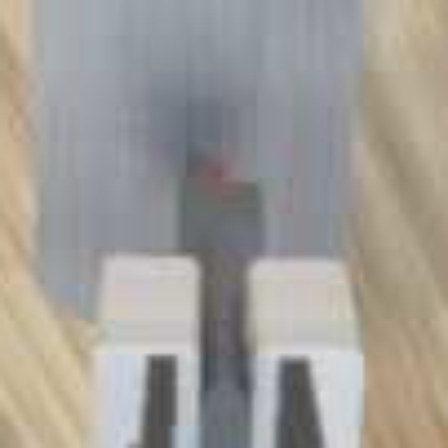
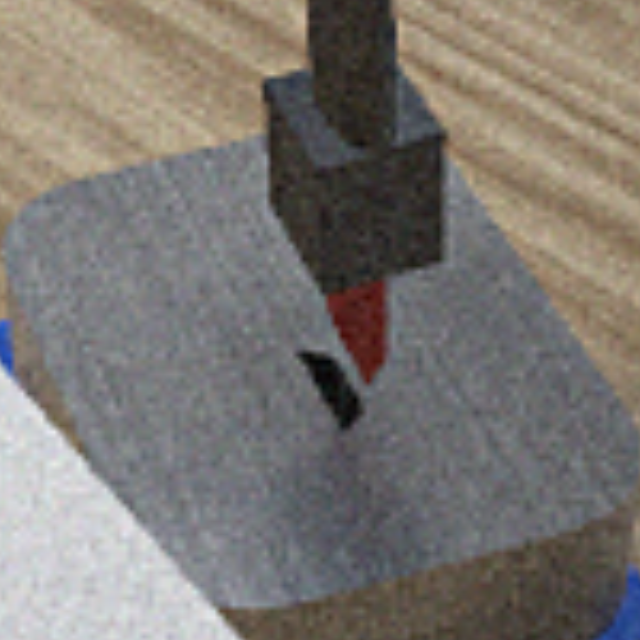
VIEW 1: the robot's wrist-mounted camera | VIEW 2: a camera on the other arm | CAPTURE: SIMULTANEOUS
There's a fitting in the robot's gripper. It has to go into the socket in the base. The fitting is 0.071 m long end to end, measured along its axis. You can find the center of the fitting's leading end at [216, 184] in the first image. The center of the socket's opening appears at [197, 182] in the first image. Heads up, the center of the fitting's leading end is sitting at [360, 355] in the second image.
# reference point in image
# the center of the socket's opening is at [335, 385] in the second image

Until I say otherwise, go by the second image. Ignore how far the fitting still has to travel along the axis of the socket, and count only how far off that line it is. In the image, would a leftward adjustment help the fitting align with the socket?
Yes
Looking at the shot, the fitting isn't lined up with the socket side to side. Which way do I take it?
Left
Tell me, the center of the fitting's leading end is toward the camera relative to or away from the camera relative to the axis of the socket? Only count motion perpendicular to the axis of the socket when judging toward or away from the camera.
Away
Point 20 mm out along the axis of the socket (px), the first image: [205, 235]
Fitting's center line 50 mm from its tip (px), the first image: [221, 343]
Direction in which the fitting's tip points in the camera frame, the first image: [0.02, -0.37, 0.93]
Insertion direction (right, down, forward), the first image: [-0.03, -0.36, 0.93]
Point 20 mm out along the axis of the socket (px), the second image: [337, 211]
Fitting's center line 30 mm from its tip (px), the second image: [352, 91]
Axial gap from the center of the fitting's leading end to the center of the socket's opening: 2.3 mm
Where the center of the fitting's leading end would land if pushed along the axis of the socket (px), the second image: [359, 374]
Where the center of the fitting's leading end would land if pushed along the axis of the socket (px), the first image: [215, 179]
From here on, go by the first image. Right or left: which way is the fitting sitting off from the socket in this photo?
right
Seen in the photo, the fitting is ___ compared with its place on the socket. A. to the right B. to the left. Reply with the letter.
A
